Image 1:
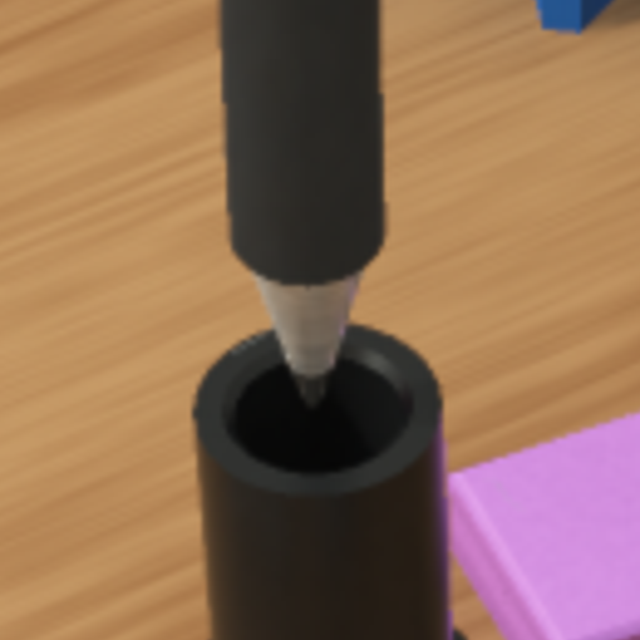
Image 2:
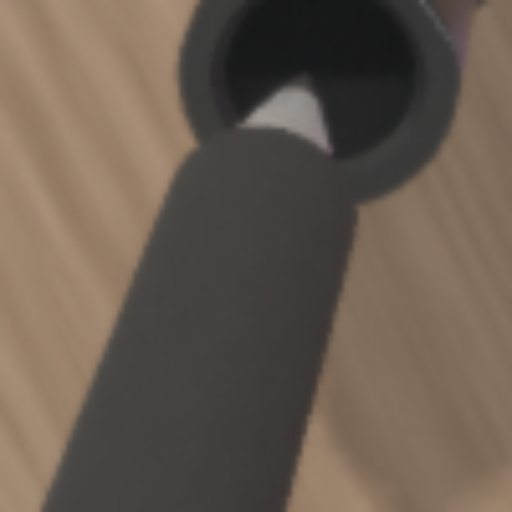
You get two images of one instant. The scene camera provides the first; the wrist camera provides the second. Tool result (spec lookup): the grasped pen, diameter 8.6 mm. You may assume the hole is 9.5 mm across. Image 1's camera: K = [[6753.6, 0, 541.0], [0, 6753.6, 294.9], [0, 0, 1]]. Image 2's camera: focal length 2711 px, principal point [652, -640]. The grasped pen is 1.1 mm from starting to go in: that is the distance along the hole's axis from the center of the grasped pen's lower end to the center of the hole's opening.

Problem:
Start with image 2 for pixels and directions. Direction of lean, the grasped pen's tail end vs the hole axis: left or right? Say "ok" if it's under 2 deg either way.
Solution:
ok
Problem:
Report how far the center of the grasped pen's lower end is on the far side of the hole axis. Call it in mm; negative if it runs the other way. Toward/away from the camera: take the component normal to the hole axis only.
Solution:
-0.1
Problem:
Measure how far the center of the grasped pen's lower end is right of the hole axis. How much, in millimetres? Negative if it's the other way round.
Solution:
-0.6
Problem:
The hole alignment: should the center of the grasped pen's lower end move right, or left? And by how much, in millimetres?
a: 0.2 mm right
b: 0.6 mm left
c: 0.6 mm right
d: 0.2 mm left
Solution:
c
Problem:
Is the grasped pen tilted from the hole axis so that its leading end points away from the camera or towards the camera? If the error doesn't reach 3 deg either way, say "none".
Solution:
none
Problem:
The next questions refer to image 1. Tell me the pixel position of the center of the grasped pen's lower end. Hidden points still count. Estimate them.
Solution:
[312, 401]
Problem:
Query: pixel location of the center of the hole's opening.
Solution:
[317, 406]
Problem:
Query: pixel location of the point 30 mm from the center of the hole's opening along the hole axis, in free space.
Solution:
[292, 3]
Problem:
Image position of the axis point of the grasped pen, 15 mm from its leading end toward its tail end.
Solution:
[306, 204]
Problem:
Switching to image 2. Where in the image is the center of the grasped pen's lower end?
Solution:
[303, 82]
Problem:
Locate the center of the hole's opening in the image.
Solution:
[318, 78]
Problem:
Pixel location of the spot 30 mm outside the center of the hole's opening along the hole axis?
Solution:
[214, 415]
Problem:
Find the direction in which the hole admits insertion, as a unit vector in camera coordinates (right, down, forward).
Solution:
[0.01, -0.17, 0.98]
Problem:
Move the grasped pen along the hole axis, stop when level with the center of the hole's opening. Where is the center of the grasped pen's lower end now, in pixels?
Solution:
[306, 73]
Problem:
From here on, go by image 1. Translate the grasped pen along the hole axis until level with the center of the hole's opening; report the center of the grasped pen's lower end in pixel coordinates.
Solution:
[313, 414]
